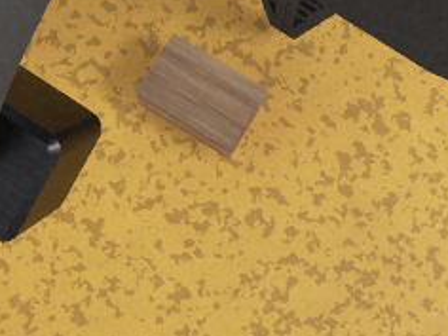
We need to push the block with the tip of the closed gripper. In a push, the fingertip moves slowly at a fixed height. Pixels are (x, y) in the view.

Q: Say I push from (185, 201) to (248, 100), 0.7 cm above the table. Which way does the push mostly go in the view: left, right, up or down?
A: up

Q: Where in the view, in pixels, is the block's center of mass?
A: (201, 97)

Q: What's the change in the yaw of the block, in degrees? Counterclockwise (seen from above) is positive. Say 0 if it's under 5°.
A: 48
